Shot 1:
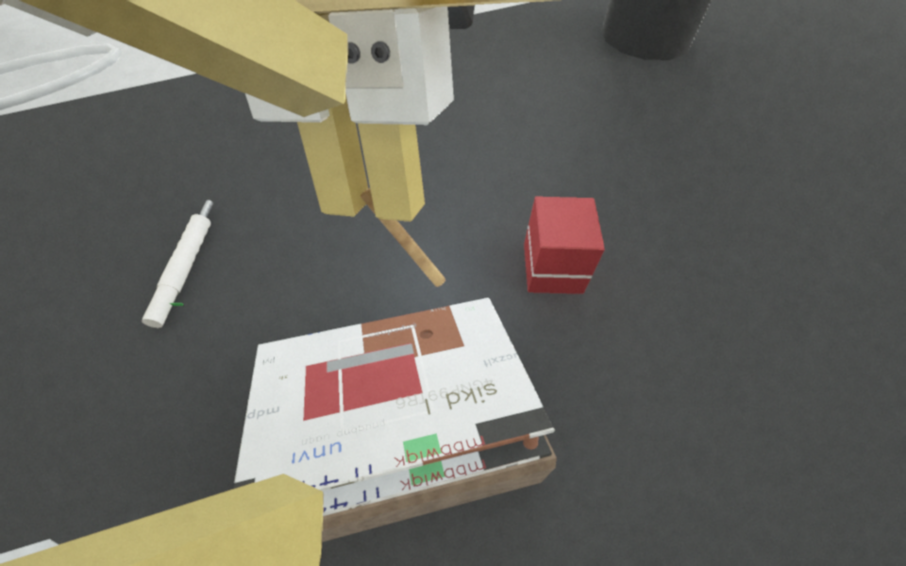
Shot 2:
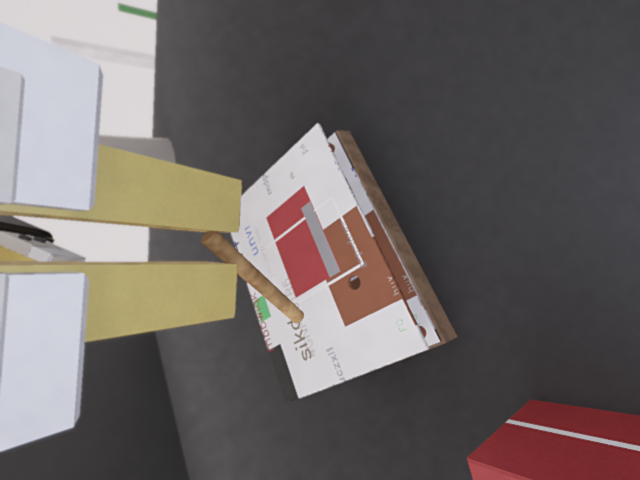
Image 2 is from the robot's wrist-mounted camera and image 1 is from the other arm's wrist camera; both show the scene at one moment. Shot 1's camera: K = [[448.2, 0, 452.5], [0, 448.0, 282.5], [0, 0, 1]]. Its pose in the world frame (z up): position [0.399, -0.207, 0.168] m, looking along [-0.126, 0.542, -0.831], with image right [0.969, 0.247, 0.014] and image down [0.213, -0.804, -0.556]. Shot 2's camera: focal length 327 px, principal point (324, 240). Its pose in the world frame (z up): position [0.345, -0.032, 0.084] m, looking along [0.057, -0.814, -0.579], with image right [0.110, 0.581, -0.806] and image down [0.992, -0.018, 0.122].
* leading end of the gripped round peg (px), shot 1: (441, 283)
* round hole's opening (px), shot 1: (426, 334)
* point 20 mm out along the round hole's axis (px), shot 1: (420, 295)
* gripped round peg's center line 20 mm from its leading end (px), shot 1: (405, 241)
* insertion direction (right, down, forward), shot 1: [0.07, 0.80, 0.59]
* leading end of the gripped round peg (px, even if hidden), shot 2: (298, 317)
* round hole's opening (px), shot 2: (354, 282)
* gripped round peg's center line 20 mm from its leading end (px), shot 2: (261, 284)
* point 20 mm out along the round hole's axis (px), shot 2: (323, 285)
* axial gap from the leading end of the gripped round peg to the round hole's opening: 2.90 cm
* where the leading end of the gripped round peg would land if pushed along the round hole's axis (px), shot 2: (348, 307)
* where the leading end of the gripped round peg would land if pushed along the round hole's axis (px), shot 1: (447, 341)
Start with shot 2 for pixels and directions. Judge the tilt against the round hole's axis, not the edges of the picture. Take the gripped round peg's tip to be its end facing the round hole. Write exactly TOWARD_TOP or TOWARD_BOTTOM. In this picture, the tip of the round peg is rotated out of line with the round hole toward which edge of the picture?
TOWARD_BOTTOM
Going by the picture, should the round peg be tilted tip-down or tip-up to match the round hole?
tip-up
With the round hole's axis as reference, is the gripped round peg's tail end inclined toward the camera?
yes
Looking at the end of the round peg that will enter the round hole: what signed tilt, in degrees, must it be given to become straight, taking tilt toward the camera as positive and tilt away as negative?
9.4°
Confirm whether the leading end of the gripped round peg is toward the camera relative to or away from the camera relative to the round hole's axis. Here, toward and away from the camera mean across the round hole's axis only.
away
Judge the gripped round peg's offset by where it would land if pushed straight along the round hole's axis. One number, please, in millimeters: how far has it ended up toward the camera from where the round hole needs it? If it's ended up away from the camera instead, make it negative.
-4.5 mm
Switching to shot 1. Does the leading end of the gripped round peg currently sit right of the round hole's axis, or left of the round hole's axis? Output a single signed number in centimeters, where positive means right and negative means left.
0.81
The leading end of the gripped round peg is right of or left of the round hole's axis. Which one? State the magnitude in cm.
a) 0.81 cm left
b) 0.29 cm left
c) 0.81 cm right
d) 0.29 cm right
c
